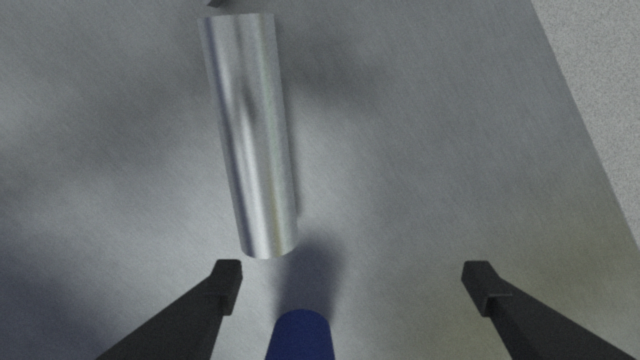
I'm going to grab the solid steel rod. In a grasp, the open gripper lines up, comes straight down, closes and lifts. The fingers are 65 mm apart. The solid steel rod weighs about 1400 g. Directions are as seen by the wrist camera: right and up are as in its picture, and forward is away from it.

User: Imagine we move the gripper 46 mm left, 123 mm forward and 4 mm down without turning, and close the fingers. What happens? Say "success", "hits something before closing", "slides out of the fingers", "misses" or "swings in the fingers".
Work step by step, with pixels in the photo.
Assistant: Open fingertips: [213, 226] and [314, 227]
Their height above the table: 31 mm
Way in: clear.
The fingers overlap it by 9 mm from their tips.
They meet a corner or a slope.
That's too steep for friction to hold.
Answer: slides out of the fingers

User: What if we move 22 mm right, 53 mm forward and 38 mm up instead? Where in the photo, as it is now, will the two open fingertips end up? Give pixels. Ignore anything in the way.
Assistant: [318, 153] and [464, 154]
